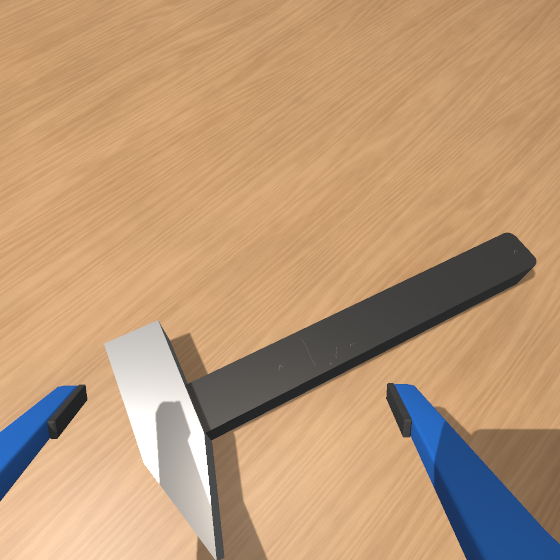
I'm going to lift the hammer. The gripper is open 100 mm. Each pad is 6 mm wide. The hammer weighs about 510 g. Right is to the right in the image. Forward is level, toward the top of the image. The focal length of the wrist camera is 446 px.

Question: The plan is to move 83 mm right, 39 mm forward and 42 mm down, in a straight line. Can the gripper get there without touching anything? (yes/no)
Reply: yes

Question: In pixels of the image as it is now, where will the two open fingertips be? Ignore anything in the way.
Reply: [319, 331] and [537, 330]

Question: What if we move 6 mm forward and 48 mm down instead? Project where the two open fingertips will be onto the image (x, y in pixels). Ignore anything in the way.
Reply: [131, 408] and [361, 407]

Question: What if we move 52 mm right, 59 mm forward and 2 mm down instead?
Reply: [248, 246] and [497, 245]
